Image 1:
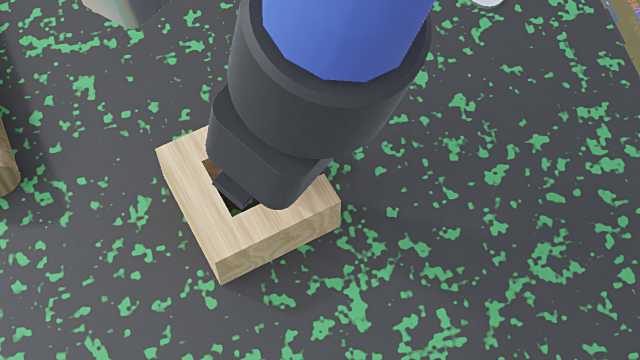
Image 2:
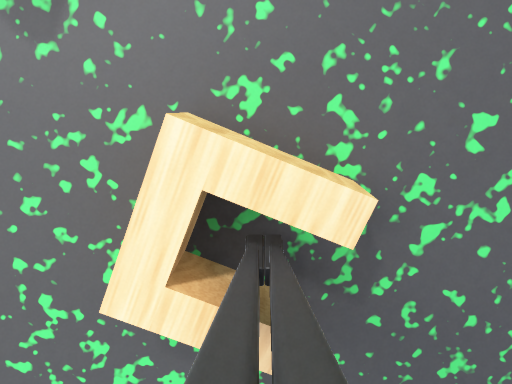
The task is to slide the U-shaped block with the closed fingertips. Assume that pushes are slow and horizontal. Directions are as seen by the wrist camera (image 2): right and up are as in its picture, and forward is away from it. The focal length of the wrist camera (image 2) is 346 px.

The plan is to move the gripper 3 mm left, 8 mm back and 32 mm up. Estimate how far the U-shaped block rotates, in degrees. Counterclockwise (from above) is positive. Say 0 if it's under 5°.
15
